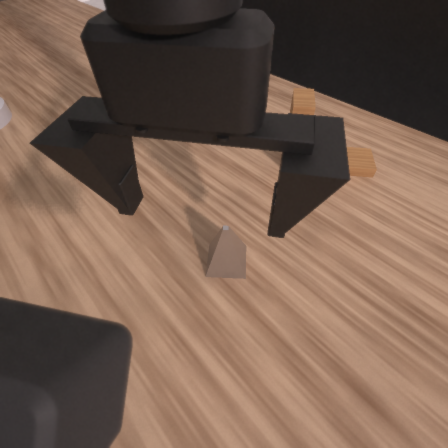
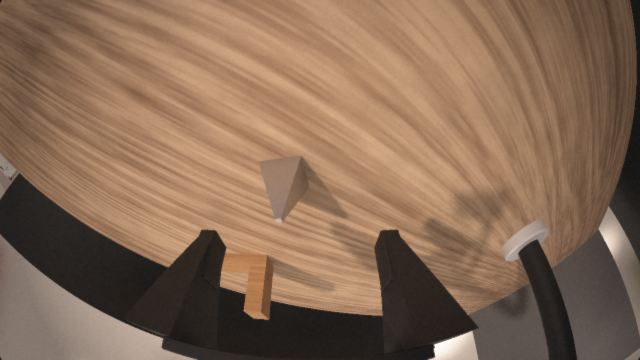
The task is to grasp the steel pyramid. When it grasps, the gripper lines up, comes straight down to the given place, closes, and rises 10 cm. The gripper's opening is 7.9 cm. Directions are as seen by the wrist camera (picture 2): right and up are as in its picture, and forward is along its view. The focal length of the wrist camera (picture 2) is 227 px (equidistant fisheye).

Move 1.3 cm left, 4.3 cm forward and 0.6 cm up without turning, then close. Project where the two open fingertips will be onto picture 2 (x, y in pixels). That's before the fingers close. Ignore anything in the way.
[230, 215] and [343, 215]

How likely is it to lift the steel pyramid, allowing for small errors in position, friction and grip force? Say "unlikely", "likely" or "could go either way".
unlikely

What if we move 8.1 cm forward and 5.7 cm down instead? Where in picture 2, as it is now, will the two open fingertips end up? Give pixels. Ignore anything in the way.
[263, 277] and [351, 277]

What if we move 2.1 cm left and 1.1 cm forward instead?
[198, 231] and [333, 235]

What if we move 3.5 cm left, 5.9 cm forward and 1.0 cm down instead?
[214, 230] and [311, 232]
